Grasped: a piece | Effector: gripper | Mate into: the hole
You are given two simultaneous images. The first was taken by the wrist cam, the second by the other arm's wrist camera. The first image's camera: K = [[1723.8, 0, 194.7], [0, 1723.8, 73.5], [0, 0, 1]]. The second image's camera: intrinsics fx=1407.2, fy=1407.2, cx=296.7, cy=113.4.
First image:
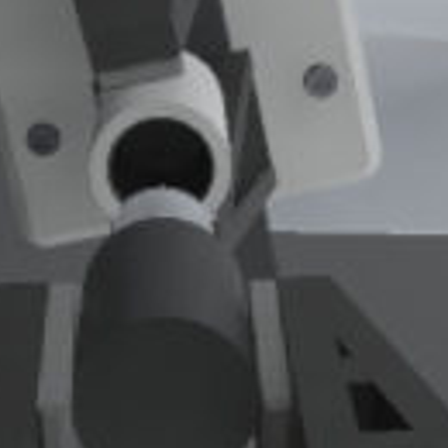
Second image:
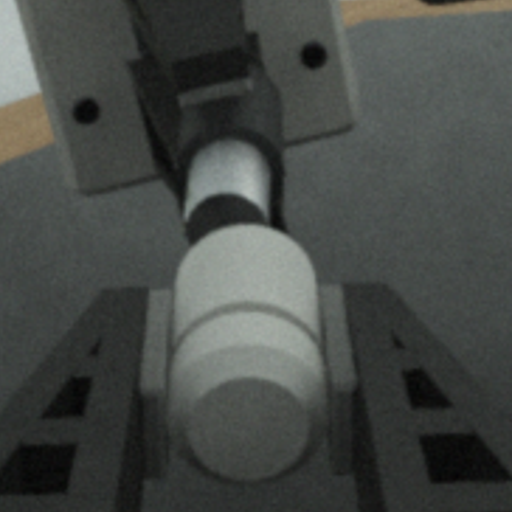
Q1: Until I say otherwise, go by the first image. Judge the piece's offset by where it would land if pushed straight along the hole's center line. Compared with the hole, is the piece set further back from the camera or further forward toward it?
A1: Further back
